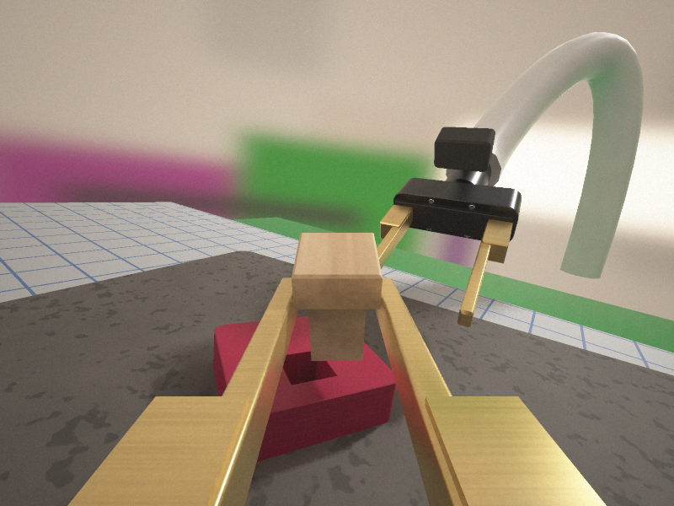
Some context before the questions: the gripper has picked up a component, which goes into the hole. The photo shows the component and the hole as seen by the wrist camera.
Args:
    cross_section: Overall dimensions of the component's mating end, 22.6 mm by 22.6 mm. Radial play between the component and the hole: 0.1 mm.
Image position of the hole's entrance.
x=306, y=365
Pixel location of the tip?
x=337, y=342
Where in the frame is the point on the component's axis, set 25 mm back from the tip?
x=337, y=303
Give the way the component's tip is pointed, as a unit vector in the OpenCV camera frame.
[0.00, 0.84, 0.55]
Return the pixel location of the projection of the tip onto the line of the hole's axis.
x=309, y=338
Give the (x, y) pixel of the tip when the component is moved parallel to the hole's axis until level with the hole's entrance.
x=333, y=370
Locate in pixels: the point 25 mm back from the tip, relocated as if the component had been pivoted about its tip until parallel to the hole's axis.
x=343, y=294
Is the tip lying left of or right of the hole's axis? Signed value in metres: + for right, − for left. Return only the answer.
0.0132
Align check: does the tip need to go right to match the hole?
No
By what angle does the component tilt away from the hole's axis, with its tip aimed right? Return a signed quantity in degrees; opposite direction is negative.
6.5
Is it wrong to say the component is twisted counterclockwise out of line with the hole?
Yes
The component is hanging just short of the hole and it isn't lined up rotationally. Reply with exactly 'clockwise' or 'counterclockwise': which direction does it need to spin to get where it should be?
counterclockwise
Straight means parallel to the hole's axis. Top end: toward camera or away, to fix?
away
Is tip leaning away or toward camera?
away
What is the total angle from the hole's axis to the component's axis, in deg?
19.8
